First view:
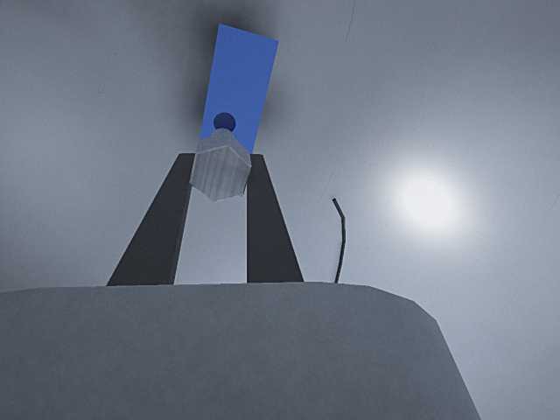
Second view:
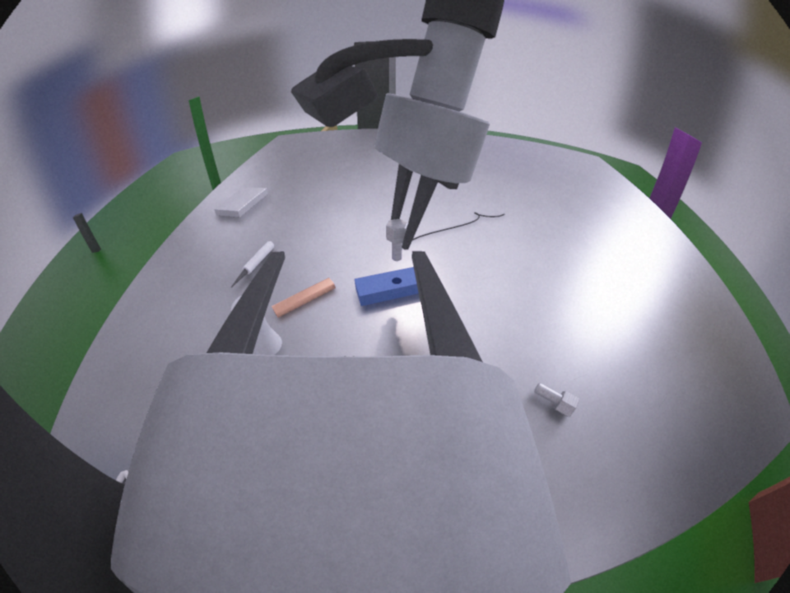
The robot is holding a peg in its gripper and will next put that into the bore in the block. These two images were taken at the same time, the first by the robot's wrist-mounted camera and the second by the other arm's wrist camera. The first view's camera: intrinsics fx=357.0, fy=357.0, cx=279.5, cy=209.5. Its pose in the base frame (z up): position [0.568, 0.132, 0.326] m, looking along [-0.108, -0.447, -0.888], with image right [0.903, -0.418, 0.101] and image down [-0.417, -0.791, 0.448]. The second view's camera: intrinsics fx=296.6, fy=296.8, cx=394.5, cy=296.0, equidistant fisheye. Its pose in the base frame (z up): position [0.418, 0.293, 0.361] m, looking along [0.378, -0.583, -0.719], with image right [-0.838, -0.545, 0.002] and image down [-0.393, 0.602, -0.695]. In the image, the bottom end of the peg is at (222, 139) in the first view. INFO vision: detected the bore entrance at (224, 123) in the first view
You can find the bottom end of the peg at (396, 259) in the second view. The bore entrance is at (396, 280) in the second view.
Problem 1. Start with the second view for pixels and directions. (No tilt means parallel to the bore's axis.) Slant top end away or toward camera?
toward

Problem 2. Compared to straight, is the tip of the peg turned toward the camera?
Yes
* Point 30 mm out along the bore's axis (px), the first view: (222, 139)
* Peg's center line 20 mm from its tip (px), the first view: (221, 154)
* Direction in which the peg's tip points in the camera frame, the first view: [-0.12, -0.46, 0.88]
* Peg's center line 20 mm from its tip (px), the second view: (396, 242)
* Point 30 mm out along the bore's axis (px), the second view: (396, 258)
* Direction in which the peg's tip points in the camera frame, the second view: [0.00, 0.71, 0.70]
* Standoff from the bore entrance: 29.4 mm
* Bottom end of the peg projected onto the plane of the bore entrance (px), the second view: (396, 280)
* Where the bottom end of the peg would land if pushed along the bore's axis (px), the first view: (225, 123)

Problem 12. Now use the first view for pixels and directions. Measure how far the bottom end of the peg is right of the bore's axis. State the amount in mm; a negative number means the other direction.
0.2
